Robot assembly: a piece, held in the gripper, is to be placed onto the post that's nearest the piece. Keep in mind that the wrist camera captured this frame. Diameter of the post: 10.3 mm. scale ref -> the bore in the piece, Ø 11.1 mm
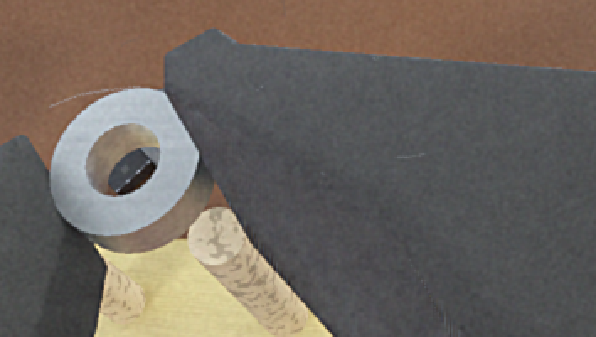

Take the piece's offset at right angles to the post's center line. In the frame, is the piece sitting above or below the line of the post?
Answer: Below
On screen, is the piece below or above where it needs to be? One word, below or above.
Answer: below
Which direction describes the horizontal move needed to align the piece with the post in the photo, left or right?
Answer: Right
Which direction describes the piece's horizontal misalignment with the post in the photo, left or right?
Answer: Left
